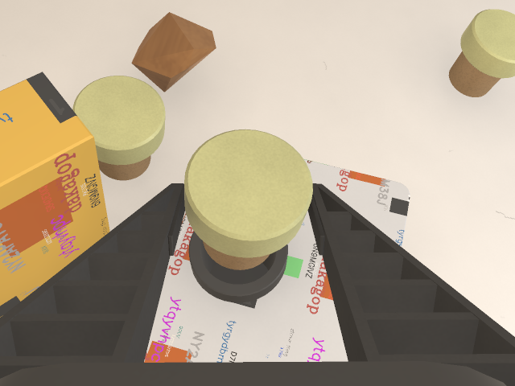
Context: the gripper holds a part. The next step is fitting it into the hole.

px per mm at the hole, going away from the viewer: 2.6
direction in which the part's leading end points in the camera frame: [-0.11, 0.49, 0.87]
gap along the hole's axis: 4 mm
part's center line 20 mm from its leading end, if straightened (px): (237, 208)
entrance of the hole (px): (238, 248)
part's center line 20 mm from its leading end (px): (244, 208)
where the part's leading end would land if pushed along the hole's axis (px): (238, 241)

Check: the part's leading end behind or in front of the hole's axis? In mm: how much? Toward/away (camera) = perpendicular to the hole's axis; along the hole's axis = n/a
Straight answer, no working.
3 mm behind

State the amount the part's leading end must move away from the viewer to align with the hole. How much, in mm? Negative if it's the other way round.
-3
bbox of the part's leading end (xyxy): [202, 203, 274, 269]
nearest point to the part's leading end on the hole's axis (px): (238, 242)
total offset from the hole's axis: 3 mm
